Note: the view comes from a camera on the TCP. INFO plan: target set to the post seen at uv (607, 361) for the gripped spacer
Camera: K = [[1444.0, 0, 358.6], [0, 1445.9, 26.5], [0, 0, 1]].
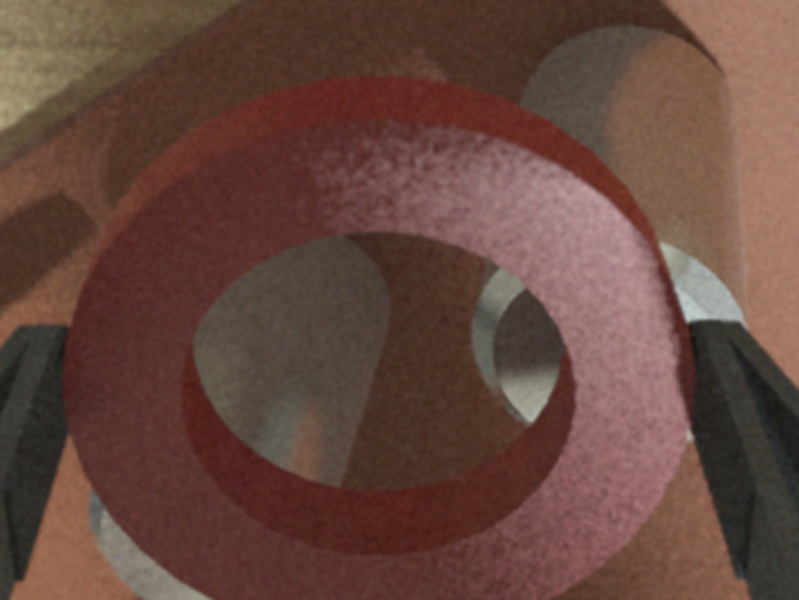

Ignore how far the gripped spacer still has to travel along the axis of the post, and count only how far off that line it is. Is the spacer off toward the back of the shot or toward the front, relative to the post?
Toward the front

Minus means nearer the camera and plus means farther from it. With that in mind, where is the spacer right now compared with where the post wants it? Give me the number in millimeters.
-6.0 mm

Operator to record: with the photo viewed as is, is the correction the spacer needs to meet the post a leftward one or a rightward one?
Rightward

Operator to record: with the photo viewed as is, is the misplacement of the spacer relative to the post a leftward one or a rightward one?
Leftward

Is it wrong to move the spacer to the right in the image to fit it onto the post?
No

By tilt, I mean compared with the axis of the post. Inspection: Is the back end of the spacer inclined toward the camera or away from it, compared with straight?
The back end is inclined 4° toward the camera.

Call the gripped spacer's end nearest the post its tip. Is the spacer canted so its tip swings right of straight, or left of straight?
Left
